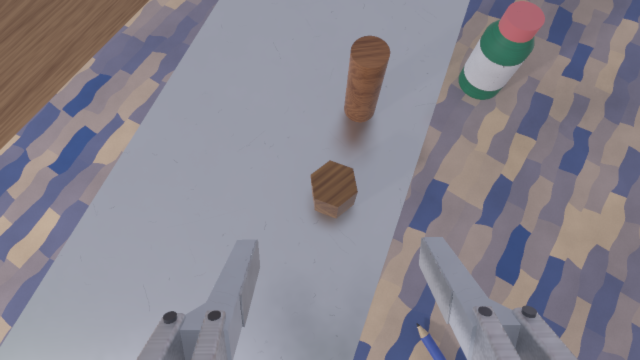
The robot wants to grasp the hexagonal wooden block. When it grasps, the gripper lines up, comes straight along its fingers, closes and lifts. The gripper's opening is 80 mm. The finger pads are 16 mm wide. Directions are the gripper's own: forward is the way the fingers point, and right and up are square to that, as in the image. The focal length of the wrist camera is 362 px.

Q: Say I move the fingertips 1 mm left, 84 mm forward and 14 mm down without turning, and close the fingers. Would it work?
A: No

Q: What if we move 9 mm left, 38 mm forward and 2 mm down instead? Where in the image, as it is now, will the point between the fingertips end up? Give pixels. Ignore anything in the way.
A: (320, 221)

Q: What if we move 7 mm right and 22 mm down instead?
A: (353, 288)

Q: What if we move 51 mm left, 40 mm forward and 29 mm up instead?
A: (247, 172)

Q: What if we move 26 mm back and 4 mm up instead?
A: (343, 275)

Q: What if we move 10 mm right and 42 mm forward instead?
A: (351, 215)

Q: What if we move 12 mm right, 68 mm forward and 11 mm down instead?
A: (351, 213)

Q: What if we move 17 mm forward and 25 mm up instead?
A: (337, 192)

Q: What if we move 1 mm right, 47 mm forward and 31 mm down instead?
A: (336, 254)
